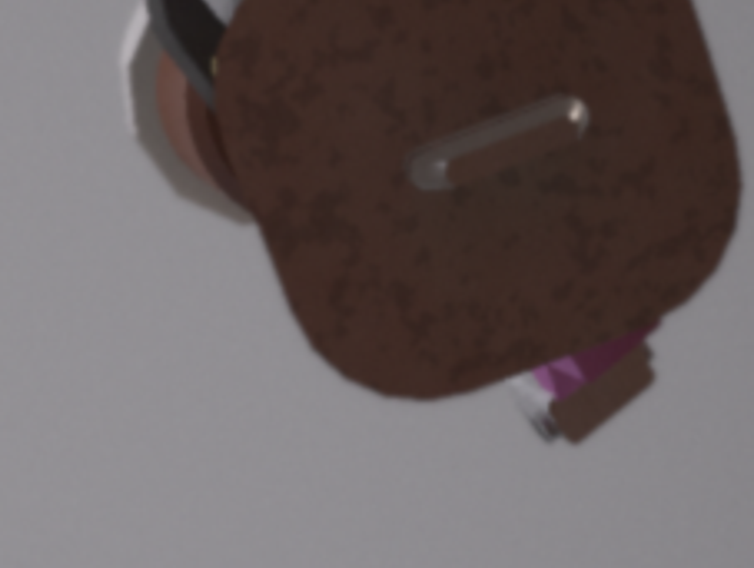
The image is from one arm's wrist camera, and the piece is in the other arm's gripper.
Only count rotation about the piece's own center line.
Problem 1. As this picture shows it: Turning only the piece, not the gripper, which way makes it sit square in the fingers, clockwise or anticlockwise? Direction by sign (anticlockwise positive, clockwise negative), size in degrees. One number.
16
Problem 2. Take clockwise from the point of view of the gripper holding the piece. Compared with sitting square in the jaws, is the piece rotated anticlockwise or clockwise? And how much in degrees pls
anticlockwise, 16 deg
